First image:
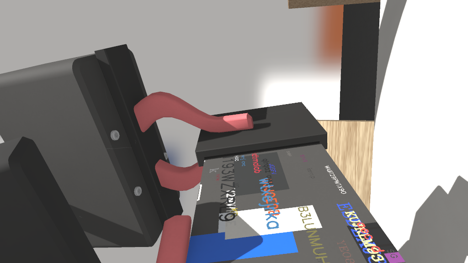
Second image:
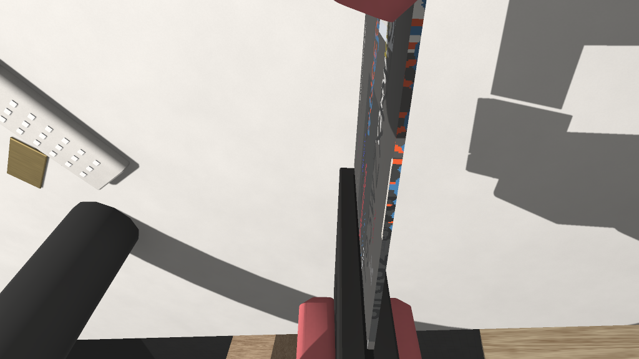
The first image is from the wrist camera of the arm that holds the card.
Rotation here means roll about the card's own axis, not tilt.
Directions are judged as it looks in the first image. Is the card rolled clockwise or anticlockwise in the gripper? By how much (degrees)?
8 deg anticlockwise
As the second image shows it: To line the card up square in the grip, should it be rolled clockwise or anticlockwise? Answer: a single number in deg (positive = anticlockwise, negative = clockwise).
-8
